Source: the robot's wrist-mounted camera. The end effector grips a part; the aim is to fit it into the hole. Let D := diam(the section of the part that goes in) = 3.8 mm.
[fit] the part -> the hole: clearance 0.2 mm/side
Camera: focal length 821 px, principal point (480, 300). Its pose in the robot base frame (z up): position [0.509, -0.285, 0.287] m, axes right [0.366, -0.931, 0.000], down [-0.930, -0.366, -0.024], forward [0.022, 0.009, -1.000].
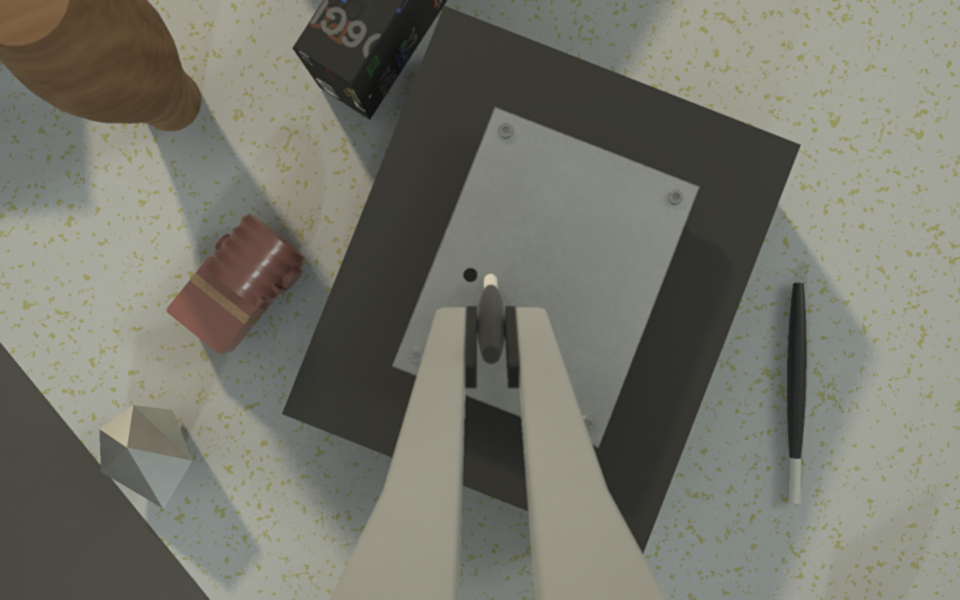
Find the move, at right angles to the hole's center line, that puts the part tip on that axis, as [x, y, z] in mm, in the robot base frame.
[-0.6, 5.9, 0.0]
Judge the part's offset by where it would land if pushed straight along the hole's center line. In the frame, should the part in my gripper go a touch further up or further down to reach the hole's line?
up
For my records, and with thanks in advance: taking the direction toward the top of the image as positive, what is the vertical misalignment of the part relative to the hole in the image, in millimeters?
-1.6 mm
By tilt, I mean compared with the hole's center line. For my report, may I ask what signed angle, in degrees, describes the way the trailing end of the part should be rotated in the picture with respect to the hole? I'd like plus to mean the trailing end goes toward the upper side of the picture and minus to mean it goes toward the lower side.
+13°
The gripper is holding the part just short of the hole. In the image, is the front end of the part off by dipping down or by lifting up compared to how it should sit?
up
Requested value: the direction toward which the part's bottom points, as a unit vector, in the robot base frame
[0.22, 0.07, -0.97]
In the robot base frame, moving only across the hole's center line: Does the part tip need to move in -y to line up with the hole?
No
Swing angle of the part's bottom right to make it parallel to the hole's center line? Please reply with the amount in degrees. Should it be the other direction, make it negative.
-1
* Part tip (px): (490, 280)
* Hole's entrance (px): (470, 275)
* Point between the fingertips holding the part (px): (490, 316)
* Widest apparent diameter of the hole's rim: 15 px
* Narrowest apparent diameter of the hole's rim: 14 px
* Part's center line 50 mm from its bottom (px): (491, 323)
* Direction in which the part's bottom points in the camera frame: [0.01, -0.21, 0.98]
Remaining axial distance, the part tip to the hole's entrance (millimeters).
Can't tell exactly when looking along the axis: about 0 to 14 mm. A look from the side would settle it.
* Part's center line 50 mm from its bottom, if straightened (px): (493, 269)
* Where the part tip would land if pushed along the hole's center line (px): (490, 280)
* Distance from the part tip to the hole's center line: 5.9 mm
